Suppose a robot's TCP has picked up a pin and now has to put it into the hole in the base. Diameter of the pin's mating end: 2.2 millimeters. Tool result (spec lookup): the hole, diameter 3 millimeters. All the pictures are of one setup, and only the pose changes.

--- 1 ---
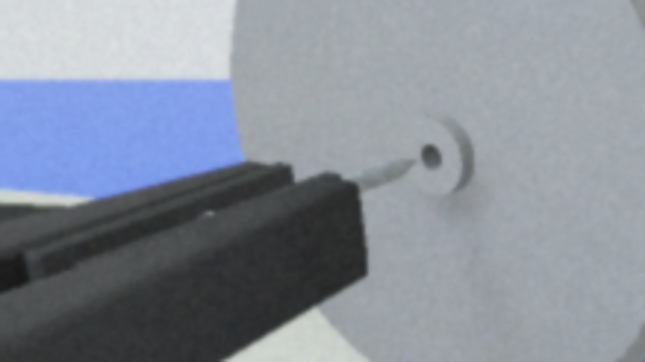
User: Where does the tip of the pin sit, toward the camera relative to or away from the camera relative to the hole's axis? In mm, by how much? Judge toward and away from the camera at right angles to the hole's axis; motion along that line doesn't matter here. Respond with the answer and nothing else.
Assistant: 0 mm
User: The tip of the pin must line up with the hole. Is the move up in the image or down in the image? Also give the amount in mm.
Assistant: 0 mm
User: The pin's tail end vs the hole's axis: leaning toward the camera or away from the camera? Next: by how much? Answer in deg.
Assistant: away, 2.6°
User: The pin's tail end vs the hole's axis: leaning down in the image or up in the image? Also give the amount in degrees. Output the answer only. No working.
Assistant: down, 1.3°

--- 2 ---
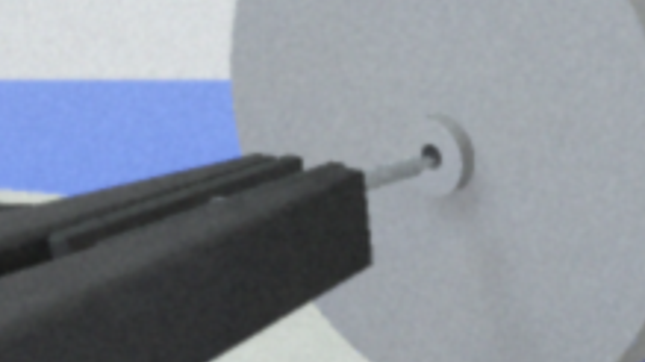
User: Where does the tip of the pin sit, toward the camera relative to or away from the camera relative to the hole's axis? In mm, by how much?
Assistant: toward, 2 mm
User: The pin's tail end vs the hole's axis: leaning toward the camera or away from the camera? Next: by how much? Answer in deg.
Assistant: away, 4.1°
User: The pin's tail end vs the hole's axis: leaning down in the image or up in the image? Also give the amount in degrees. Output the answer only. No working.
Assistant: up, 1.6°

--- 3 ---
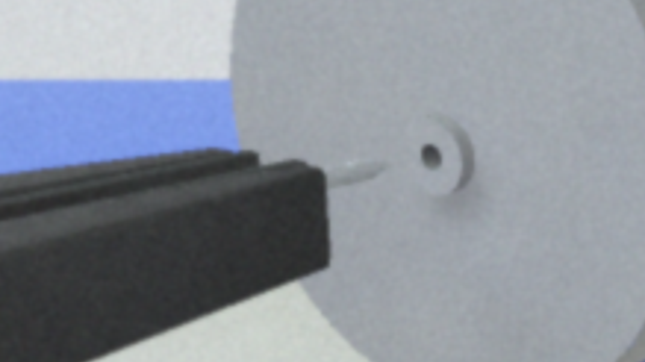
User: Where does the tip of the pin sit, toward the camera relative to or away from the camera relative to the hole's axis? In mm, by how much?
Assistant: toward, 1 mm
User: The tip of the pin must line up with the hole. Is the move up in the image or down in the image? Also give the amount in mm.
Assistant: down, 1 mm
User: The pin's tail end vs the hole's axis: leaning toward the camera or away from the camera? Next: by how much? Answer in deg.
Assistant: away, 1.4°
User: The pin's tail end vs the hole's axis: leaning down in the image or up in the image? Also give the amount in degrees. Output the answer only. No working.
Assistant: up, 4.0°

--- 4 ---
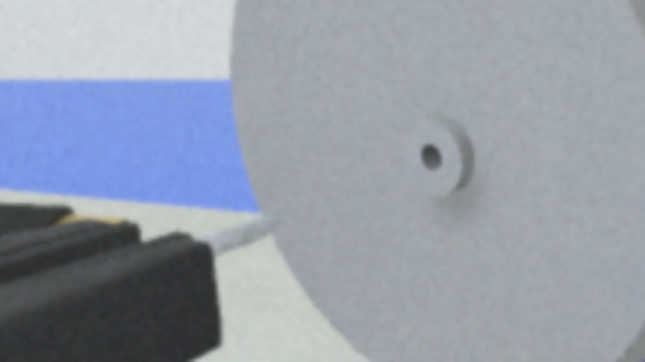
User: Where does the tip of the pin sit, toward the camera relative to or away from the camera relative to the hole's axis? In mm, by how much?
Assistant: toward, 3 mm
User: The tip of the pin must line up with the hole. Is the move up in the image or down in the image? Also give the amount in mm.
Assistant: up, 1 mm
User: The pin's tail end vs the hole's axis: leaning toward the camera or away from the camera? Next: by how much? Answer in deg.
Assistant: away, 0.1°
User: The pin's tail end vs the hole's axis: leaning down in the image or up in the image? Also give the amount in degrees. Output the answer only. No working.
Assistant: down, 0.3°
